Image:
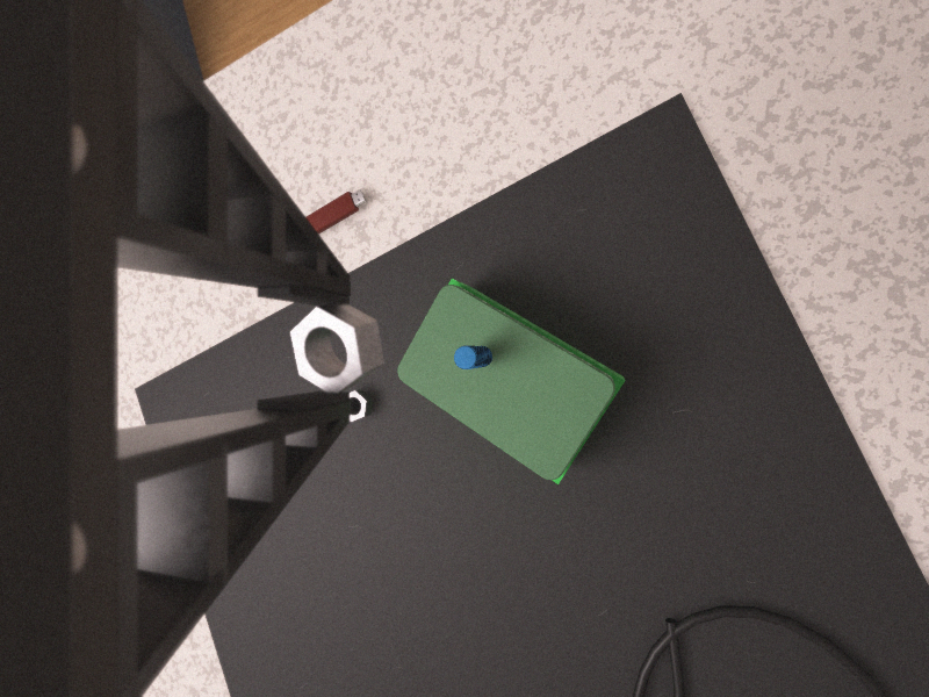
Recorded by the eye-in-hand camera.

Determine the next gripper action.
Tilt the grasped part's rear end 14° up in the image and 6° closer to the camera, pivoting on its leading end. Move the grasped part 5 mm down in the image and 2 mm farther from the camera. Then slide it straight on.

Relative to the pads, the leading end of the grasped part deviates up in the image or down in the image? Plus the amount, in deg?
14° up

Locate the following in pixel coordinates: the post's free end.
[464, 357]

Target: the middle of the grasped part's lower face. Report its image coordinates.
[350, 342]

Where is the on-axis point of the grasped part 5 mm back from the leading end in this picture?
[336, 348]

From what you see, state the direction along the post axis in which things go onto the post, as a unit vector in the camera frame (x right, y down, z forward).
[0.30, 0.00, 0.95]

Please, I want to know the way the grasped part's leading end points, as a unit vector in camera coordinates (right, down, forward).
[0.39, -0.24, 0.89]

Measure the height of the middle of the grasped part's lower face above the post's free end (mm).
90

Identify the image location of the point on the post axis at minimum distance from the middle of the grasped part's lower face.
[341, 365]

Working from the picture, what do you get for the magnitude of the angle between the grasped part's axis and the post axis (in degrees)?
15
